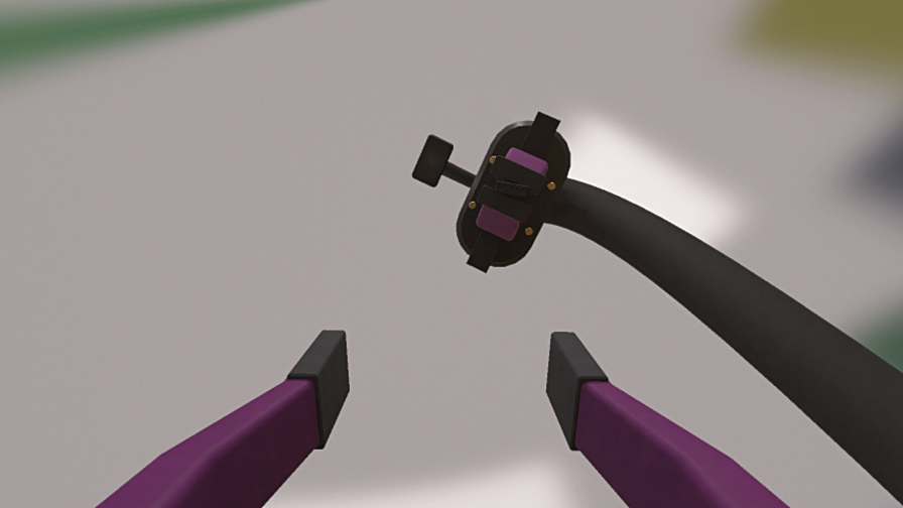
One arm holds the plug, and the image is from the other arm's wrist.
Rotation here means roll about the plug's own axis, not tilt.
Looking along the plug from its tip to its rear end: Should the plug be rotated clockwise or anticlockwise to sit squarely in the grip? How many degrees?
clockwise, 14°

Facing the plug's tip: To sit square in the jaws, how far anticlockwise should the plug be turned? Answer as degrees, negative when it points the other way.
-14

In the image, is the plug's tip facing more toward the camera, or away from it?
toward

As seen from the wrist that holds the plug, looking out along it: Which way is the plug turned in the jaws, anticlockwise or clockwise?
clockwise

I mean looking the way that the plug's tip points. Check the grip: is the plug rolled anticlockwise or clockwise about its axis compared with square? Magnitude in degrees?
clockwise, 14°
